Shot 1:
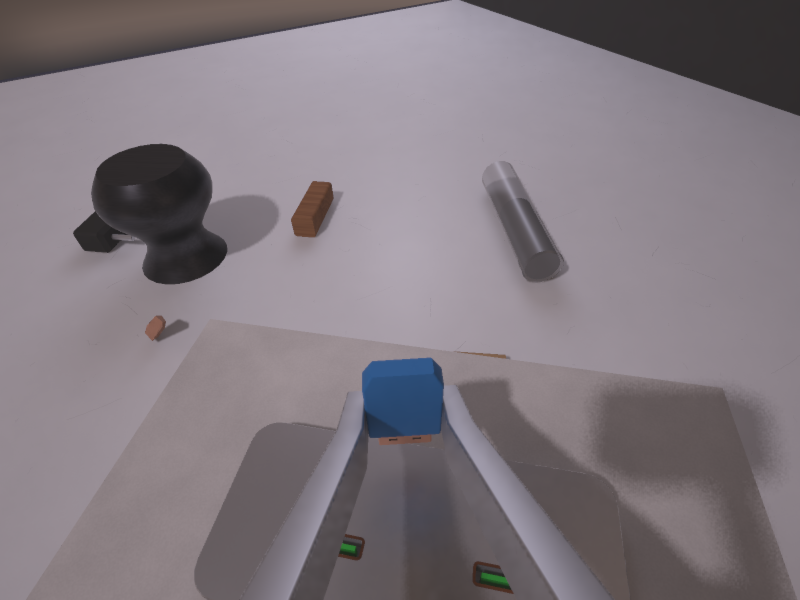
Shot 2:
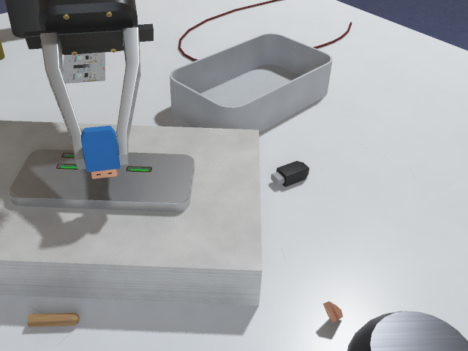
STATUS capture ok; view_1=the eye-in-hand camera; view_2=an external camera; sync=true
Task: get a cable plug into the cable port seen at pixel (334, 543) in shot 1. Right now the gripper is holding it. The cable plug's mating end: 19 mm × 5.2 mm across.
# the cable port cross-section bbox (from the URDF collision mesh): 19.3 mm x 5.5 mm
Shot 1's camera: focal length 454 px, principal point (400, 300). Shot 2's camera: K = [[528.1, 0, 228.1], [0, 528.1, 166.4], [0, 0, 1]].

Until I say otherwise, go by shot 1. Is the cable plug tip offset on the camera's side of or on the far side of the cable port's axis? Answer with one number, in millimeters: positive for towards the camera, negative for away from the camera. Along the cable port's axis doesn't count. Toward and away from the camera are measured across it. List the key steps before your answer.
Shot 1: lower end at (404, 437), cable port at (334, 543)
Shot 2: lower end at (104, 175), cable port at (139, 169)
Let g be the gap along the axis, d the offset away from shot 1's camera, and s the offset to the right in shot 1
s ≈ 31.5 mm
In shot 1 it looks 19.2 mm out along the axis: 0.32 g + 0.91 d - 0.26 s = 19.2
In shot 2 it looks -2.4 mm out along the axis: 0.8 g - 0.59 d - 0.12 s = -2.4
Solving: g = 19.0 mm, d = 23.4 mm
So: -23.4
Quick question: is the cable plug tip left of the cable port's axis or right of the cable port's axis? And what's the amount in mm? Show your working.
Lower end at (404, 437), cable port at (334, 543)
Gap along the axis ≈ 18.9 mm
Pushed straight in, it lands at (405, 460)
Its miss has a component of 85.6 px right
Scale that way ≈ 2.72 px/mm
Offset = 85.6 / 2.72 = 31.5 mm
So: 31.5 mm right
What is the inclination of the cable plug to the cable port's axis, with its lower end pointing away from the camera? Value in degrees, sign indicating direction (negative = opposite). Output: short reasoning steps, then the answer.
Lower end at (404, 437)
30 mm back along its center line: (402, 391)
If it were straight, that would be at (402, 391)
The difference has a component of 0.0 px towards the camera
At about 2.7 px/mm, that's 0.0 / 2.7 = 0.0 mm
Its rear end leans asin(0.0 / 30) = 0° that way
So: 0
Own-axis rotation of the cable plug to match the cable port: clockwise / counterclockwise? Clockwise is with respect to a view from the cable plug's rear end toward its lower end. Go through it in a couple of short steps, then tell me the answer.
Across its lower end, its midline runs from (378, 439) to (430, 435)
Matched to the cable port, that would run from (379, 433) to (430, 441)
So it's rolled about 14° counterclockwise
So: clockwise
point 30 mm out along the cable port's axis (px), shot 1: (320, 511)
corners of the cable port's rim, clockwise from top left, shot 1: (310, 529), (362, 540), (358, 557), (305, 546)
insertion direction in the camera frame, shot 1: [0.03, 0.70, 0.71]
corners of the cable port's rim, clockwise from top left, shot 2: (128, 166), (151, 167), (150, 171), (127, 170)
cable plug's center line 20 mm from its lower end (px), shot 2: (101, 154)
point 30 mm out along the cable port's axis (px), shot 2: (136, 139)
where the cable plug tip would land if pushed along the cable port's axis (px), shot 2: (107, 194)
